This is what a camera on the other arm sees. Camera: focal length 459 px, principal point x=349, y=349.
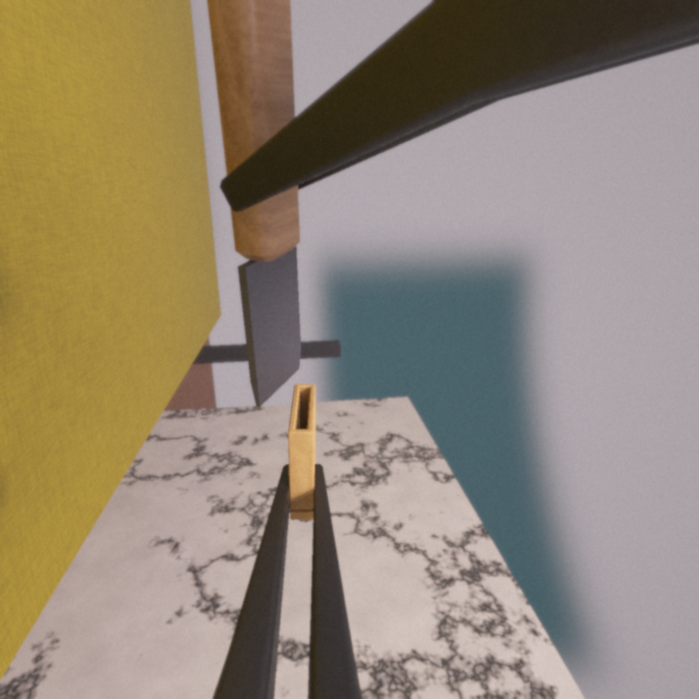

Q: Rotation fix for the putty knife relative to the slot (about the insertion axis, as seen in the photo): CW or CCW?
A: CCW
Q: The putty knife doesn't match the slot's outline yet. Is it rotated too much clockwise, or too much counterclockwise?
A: It's rotated too much clockwise.
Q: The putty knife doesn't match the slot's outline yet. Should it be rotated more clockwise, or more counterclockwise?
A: It should be rotated more counterclockwise.
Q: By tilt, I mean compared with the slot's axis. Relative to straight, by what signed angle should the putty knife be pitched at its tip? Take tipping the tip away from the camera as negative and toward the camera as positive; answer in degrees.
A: +7°
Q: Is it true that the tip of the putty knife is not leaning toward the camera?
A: Yes
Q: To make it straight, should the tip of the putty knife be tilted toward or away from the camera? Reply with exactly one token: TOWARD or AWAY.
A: TOWARD
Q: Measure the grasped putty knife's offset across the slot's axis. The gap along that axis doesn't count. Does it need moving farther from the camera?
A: No.
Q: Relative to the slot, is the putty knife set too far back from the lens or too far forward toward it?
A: Too far back from the lens, 5.9 mm.
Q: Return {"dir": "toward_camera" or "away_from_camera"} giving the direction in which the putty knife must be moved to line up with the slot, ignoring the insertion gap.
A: {"dir": "toward_camera"}
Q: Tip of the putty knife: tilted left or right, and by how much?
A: Right by 2°
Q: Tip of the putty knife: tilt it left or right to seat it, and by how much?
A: Left by 2°
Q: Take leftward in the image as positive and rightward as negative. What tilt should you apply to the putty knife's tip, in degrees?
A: 2°
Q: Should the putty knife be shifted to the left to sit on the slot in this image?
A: No
